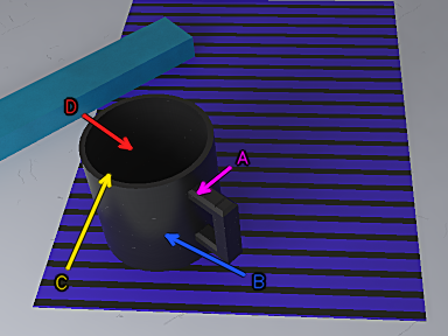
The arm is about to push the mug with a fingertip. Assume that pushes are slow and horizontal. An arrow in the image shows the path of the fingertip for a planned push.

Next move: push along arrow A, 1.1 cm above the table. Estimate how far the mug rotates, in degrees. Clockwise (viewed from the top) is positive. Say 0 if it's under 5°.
0
